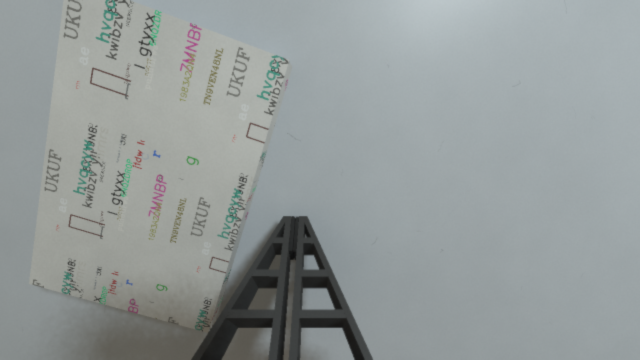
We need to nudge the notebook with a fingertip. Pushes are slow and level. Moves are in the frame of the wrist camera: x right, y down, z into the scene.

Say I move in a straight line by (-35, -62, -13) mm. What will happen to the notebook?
It slides, and turns counterclockwise by about 25° (seen from above).

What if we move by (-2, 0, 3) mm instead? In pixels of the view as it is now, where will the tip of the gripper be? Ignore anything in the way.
(292, 220)
